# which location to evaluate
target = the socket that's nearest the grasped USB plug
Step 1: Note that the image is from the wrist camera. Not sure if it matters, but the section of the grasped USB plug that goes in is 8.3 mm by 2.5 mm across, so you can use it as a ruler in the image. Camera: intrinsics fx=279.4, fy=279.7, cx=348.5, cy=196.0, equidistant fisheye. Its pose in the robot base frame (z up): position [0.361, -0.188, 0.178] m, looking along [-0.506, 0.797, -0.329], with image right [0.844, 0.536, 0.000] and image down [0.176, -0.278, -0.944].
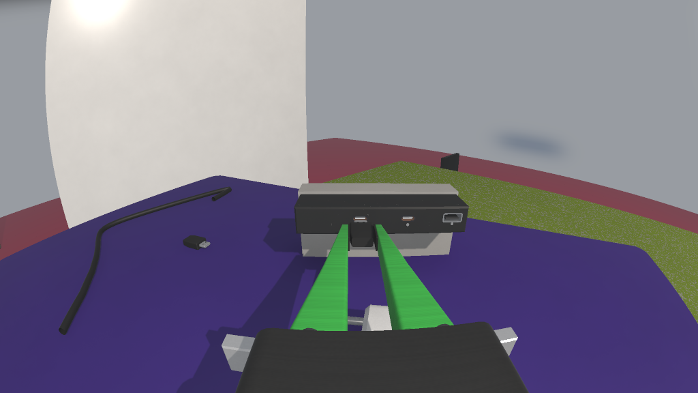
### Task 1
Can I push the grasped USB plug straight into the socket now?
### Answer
Yes. It's lined up and straight, so push it straight in.
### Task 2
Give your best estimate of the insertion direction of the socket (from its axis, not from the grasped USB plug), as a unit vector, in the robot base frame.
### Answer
[-0.54, 0.84, 0.00]
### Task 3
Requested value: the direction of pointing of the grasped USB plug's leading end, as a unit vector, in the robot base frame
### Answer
[-0.54, 0.84, 0.00]
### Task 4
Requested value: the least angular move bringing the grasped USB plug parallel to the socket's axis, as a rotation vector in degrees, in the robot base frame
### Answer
[0, 0, 0]
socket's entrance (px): [360, 218]
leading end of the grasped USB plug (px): [360, 221]
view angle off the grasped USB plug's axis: 25 deg
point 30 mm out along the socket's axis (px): [362, 241]
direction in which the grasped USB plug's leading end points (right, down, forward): [0.00, -0.33, 0.94]
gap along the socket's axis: 4.5 mm
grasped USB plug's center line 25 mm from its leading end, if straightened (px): [362, 240]
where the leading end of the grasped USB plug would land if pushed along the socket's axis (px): [360, 218]
